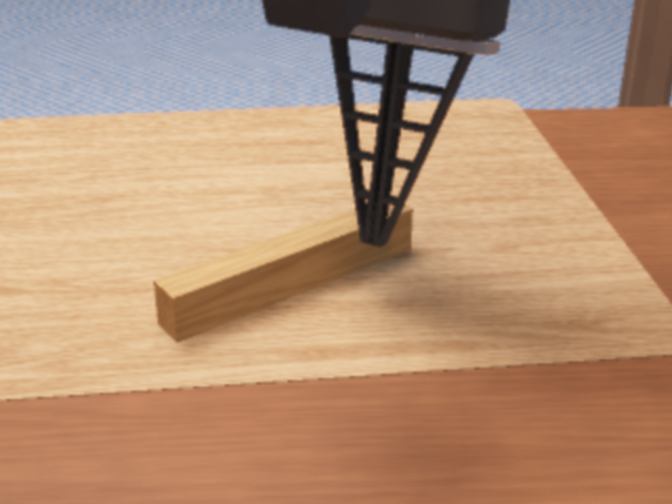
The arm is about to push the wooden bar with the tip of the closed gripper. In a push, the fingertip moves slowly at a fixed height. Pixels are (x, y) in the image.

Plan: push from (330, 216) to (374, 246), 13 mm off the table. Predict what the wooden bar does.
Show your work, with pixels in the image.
In the image, it goes mostly right.
The center of mass is at (292, 263).
The push's line passes above the center of mass.
Pushing right, above the center of mass, turns it clockwise.
Answer: It slides, and turns clockwise by about 20° (seen from above).
